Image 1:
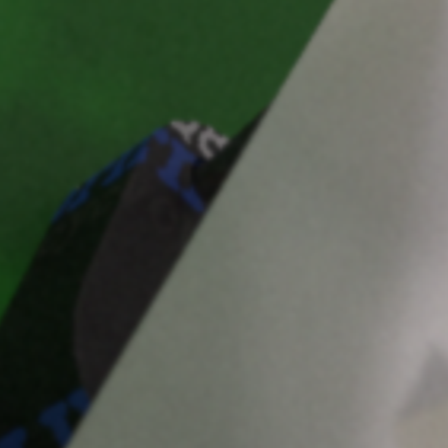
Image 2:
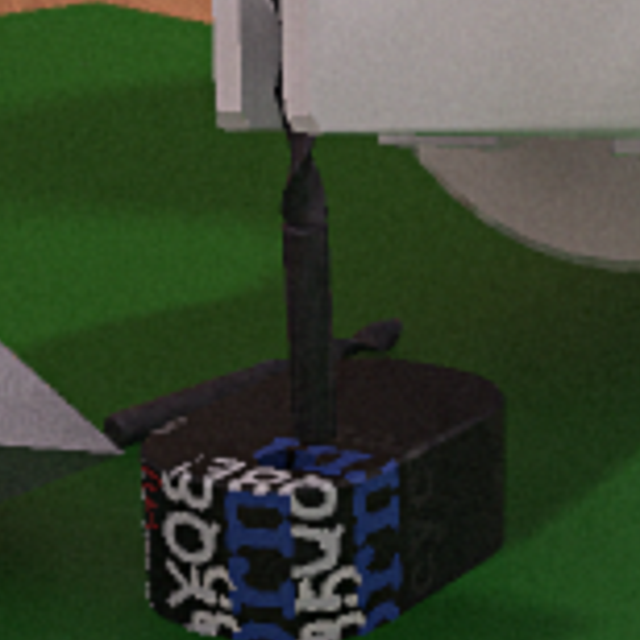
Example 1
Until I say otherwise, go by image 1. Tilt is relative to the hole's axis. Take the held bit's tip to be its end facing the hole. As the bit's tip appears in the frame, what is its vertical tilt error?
Tip tilted down

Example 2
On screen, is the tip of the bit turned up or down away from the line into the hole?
down

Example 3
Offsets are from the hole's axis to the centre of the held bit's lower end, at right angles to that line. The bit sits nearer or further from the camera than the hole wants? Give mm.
Nearer, 3.8 mm.

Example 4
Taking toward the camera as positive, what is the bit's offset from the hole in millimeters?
3.8 mm

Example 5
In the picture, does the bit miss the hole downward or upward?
It misses downward in the picture.

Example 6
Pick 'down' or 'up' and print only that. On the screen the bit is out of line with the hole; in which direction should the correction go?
up

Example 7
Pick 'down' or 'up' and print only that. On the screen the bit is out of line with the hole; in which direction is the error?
down
